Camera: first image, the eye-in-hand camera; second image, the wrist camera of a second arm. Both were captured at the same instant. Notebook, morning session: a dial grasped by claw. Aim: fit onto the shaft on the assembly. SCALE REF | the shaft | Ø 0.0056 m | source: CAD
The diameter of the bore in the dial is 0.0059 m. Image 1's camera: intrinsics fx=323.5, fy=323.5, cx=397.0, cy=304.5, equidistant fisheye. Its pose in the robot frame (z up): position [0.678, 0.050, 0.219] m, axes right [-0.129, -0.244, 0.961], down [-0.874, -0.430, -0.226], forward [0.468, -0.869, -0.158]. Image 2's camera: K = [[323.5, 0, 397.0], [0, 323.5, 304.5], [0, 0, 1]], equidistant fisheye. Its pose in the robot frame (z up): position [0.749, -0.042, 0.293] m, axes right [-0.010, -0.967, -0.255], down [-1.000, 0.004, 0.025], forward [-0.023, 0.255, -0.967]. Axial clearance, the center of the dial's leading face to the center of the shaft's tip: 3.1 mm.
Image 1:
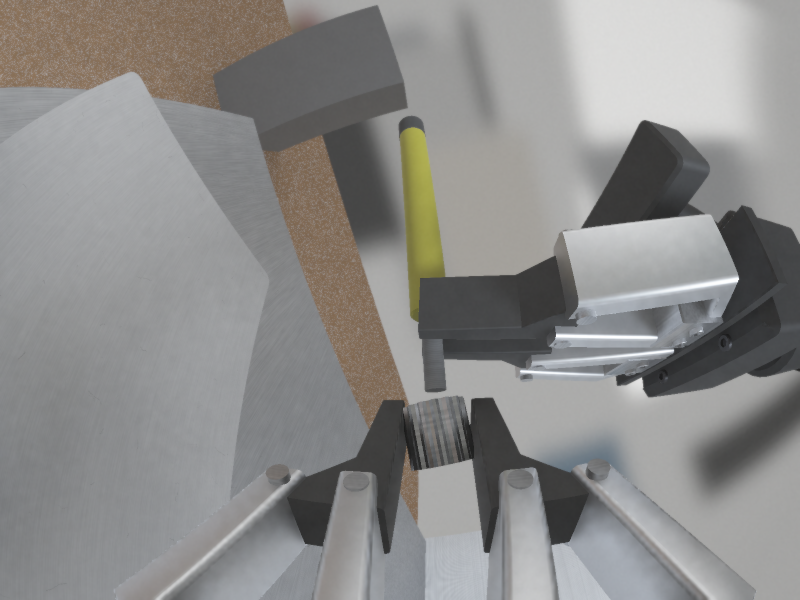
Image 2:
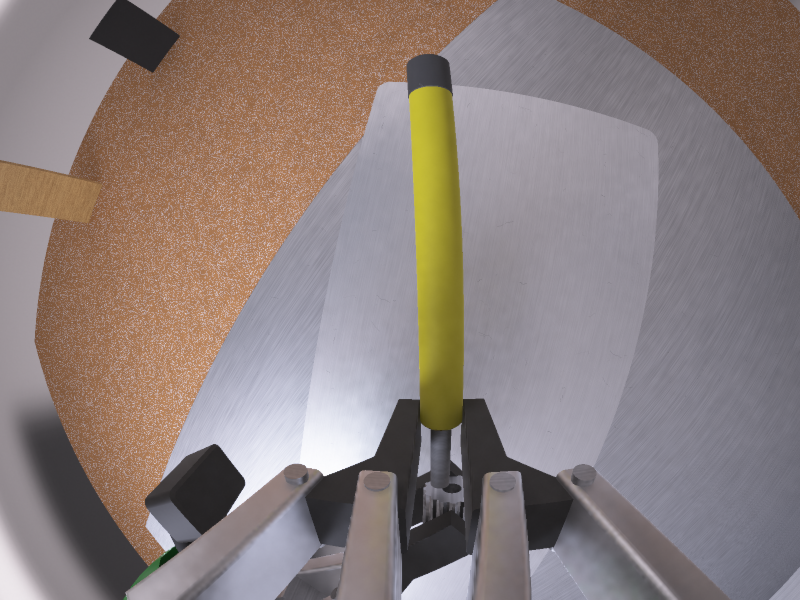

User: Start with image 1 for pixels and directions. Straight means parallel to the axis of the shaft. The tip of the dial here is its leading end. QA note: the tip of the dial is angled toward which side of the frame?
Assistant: Left
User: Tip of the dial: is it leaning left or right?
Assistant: Left.
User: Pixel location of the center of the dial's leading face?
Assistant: [432, 404]
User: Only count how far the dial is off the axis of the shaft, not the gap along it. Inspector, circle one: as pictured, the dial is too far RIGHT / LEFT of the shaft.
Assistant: Left
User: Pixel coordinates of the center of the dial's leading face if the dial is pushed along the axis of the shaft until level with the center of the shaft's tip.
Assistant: [431, 393]
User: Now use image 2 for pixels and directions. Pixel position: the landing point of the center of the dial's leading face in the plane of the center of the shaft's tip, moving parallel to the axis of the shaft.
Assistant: [452, 480]
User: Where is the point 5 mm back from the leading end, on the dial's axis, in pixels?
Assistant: [451, 501]
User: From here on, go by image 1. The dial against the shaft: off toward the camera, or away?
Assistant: away
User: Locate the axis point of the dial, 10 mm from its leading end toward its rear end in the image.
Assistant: [439, 441]
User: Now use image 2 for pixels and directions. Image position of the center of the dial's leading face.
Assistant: [451, 488]
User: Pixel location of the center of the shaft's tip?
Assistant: [439, 482]
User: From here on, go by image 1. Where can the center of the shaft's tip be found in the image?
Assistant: [435, 390]
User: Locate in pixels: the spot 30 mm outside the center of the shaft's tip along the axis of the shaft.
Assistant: [441, 506]
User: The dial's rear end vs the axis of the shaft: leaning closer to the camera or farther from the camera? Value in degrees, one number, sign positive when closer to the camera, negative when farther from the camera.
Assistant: +0.5
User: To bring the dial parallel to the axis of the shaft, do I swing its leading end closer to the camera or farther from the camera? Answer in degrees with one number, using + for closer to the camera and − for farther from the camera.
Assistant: +0.5
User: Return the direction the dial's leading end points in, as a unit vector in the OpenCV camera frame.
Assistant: [-0.17, -0.87, 0.47]
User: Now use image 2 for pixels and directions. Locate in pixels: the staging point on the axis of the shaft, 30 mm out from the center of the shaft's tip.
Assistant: [437, 546]
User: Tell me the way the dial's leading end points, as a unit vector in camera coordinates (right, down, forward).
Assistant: [-0.01, -1.00, 0.01]
